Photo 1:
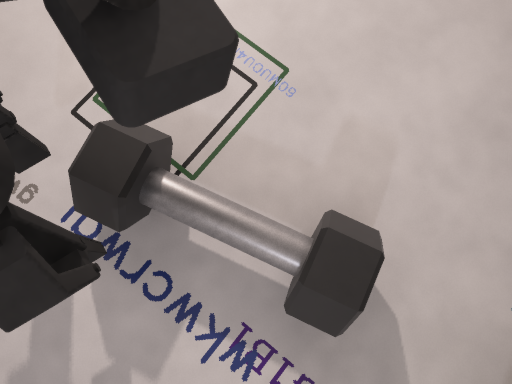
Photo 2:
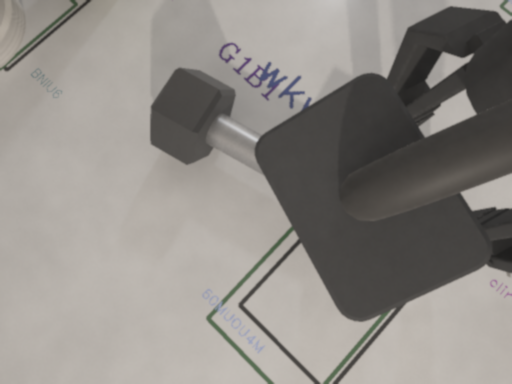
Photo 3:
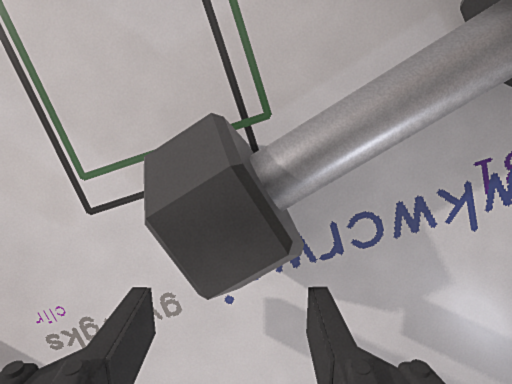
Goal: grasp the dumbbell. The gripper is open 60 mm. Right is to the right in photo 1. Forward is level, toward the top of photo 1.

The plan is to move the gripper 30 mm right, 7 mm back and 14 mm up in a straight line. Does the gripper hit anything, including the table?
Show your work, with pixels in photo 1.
Path of the gripper's tip: (59, 207) to (102, 214)
Height above the table: 36 mm to 51 mm
After 26 mm, a finger hits the dumbbell at (78, 154).
Answer: Yes
